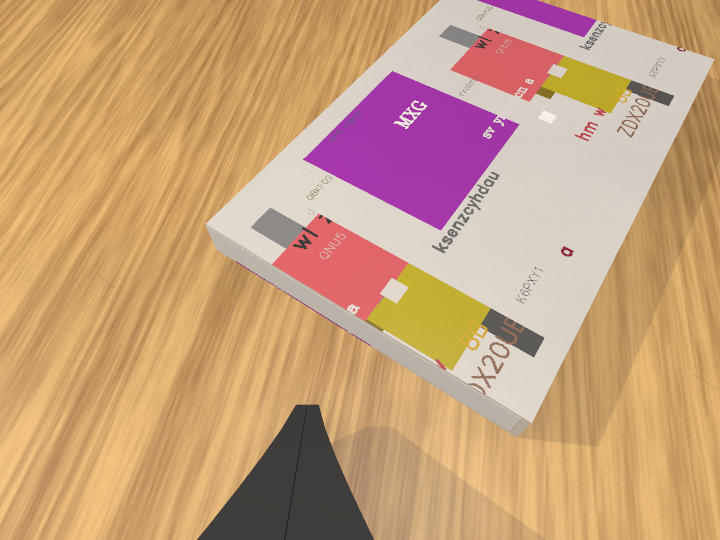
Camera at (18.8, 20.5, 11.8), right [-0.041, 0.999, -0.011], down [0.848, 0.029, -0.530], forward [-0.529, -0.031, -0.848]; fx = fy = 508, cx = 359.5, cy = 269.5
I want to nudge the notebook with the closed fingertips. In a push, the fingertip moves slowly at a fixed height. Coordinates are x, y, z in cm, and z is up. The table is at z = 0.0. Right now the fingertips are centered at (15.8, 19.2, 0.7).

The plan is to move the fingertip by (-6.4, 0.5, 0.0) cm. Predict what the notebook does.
It slides, and turns clockwise by about 15° (seen from above).

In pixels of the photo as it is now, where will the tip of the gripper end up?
(346, 195)

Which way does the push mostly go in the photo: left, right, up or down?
up

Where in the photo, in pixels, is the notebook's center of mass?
(484, 147)

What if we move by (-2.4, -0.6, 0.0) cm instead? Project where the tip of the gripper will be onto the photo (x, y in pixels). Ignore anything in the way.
(295, 321)

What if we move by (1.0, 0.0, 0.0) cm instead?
(304, 469)

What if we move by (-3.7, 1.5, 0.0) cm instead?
(381, 276)

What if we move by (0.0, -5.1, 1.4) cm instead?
(43, 391)
